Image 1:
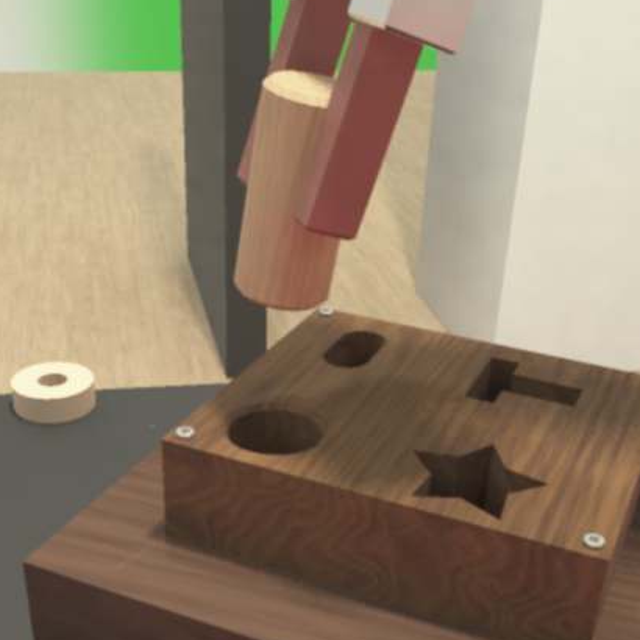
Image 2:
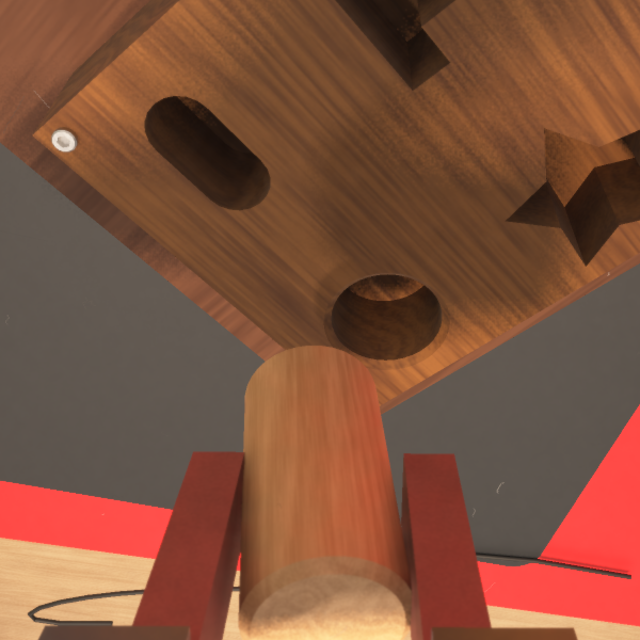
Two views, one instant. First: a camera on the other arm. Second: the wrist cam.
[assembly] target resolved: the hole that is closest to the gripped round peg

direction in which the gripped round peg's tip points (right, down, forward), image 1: [-0.18, 0.82, 0.55]
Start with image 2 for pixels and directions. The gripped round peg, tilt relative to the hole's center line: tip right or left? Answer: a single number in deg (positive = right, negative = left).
-5
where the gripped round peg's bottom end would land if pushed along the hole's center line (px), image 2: (317, 295)
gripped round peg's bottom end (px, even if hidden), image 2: (310, 394)
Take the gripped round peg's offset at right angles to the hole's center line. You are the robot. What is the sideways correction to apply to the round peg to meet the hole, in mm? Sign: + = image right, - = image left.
+19.1 mm
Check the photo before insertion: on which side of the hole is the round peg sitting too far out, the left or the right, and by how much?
The left, 19.1 mm
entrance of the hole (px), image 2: (386, 323)
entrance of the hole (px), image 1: (275, 427)
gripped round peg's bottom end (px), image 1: (280, 292)
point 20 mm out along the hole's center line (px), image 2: (388, 373)
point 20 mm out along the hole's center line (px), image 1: (276, 371)
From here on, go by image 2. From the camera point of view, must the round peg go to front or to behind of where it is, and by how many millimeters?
To behind, 9.5 mm
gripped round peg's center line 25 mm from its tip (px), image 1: (293, 217)
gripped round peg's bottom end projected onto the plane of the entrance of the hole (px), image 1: (278, 396)
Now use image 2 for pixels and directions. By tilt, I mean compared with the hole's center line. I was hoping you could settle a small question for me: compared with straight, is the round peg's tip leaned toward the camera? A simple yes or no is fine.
No
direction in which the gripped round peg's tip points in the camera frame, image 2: [-0.11, -0.50, 0.86]
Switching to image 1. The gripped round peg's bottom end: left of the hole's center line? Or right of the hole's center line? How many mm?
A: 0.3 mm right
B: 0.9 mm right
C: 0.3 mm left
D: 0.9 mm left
B
